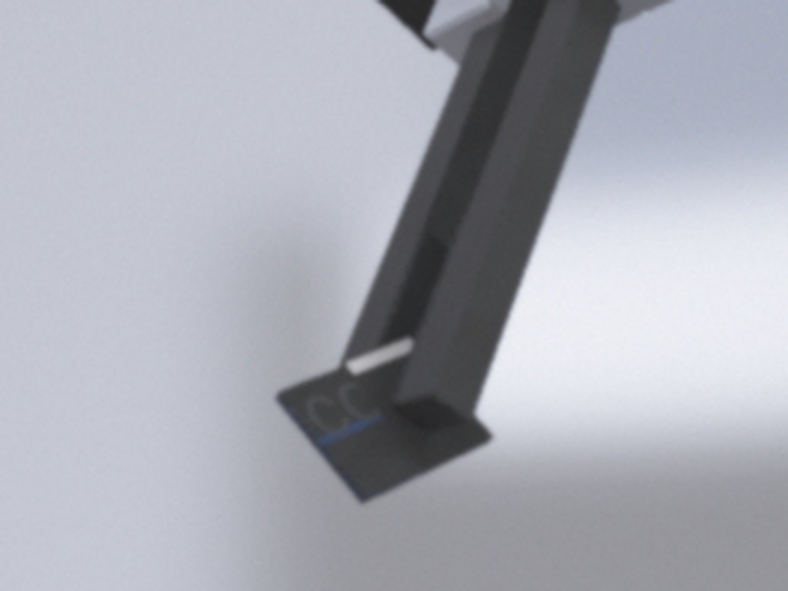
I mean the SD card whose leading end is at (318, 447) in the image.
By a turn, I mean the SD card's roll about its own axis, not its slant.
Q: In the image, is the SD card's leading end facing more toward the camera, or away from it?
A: Toward

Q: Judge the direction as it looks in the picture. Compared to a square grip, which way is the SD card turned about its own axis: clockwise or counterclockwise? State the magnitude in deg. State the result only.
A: 32° counterclockwise

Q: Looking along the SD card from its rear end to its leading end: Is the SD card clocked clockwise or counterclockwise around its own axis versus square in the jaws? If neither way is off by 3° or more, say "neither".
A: Clockwise

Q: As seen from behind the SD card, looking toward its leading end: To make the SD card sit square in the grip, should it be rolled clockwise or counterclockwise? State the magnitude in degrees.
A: 32° counterclockwise
